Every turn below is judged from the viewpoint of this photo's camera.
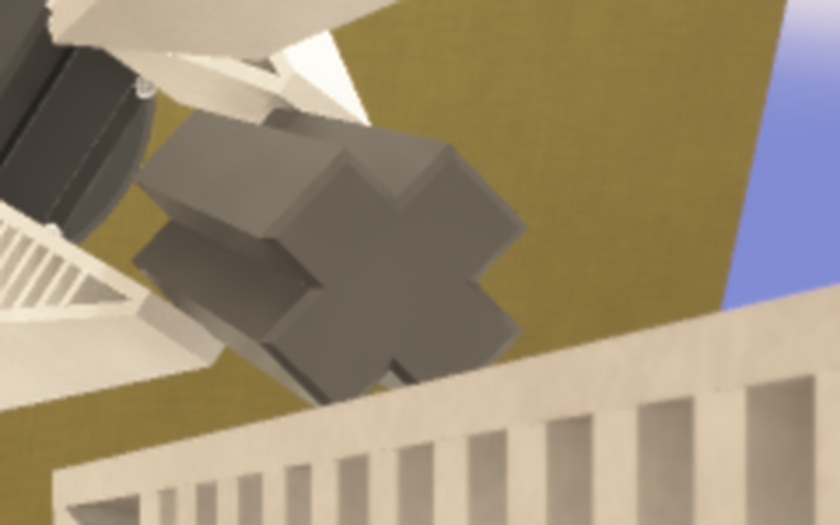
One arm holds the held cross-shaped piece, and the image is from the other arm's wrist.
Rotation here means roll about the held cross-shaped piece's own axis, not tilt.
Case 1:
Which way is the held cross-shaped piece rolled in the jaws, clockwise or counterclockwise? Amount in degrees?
10° clockwise
